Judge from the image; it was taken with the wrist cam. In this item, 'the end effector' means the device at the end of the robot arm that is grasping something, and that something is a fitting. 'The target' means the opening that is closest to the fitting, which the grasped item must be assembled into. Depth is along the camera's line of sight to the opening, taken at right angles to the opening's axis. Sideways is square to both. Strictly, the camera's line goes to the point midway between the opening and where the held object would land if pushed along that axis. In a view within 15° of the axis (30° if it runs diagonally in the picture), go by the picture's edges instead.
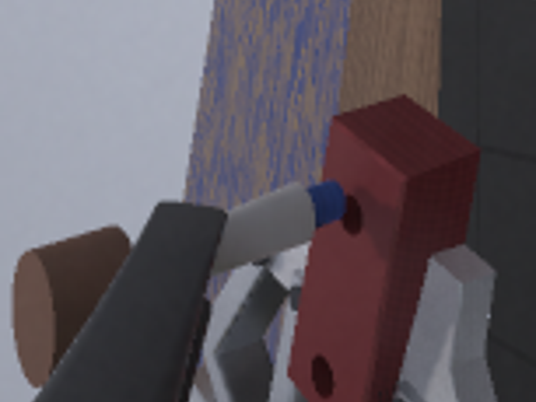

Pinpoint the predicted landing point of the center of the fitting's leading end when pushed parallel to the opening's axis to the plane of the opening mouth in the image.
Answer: (350, 193)
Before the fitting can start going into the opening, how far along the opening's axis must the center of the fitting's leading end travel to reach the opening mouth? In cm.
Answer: 0.38 cm
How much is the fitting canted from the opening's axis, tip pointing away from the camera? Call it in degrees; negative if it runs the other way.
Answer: -2.5
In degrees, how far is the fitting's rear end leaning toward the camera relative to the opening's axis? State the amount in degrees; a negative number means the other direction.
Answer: -2.5
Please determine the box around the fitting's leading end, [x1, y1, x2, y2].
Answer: [324, 178, 346, 219]
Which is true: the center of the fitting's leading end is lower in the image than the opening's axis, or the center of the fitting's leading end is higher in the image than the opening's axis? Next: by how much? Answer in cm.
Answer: higher, 0.35 cm
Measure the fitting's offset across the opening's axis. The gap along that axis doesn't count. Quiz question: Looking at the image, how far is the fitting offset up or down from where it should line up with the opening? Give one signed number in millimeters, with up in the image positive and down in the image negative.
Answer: +3.5 mm
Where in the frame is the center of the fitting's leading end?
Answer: (335, 198)
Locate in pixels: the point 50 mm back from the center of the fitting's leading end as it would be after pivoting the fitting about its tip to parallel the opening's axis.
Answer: (79, 296)
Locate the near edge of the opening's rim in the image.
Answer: (361, 210)
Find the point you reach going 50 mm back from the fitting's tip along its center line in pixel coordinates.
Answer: (74, 300)
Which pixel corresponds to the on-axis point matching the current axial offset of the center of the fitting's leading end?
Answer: (335, 221)
